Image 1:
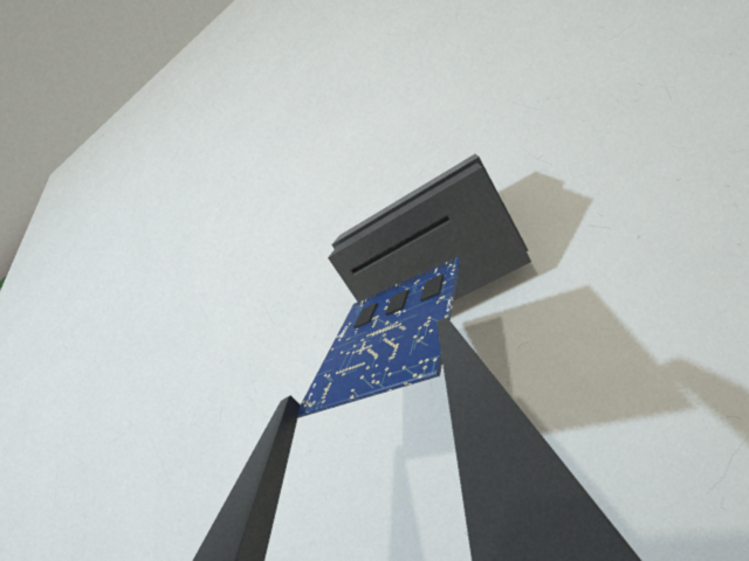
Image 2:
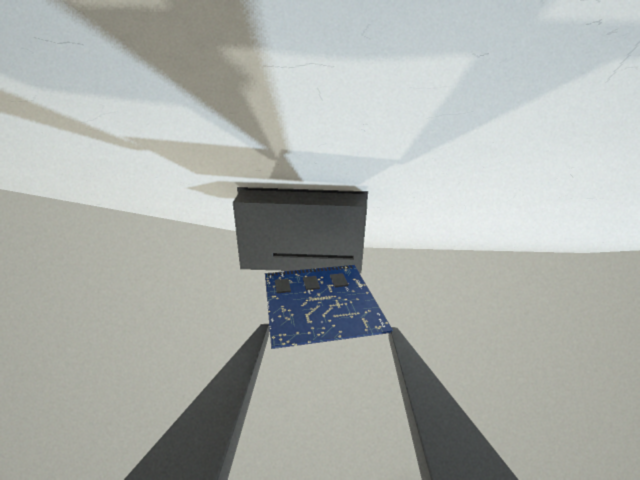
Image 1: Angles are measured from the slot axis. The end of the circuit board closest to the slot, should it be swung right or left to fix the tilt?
It should be swung left.

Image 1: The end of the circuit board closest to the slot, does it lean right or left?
It leans right.

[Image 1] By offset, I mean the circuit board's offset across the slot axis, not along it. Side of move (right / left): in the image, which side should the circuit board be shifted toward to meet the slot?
Left

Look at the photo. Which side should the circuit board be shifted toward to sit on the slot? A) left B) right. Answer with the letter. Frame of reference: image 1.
A

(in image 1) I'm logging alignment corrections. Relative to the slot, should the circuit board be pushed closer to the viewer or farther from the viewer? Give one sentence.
It should be pushed closer to the viewer.

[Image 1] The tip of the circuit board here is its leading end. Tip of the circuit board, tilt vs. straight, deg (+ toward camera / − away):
13°

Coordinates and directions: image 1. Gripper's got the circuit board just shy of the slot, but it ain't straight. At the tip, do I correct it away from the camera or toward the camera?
Away

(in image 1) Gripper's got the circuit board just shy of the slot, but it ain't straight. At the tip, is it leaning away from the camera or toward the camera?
Toward
